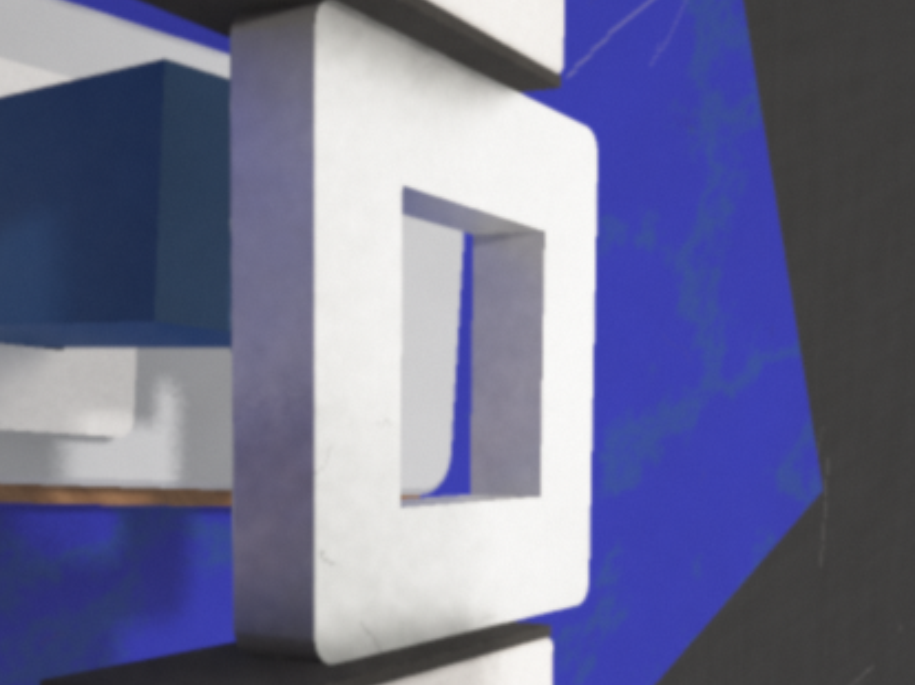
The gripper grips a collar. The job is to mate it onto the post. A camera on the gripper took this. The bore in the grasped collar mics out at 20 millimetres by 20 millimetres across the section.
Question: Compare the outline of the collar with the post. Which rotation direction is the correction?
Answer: Clockwise
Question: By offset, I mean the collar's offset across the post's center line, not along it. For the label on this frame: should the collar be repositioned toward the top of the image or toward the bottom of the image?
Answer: Top
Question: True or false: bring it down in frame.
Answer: False
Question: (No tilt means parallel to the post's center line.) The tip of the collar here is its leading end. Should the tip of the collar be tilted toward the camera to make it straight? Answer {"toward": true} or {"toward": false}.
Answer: {"toward": false}
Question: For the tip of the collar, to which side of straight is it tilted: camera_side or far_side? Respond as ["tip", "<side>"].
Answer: ["tip", "camera_side"]
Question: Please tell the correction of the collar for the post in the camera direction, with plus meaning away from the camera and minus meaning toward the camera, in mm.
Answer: +4.6 mm
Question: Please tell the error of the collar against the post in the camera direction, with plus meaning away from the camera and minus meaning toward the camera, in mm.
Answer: -4.6 mm
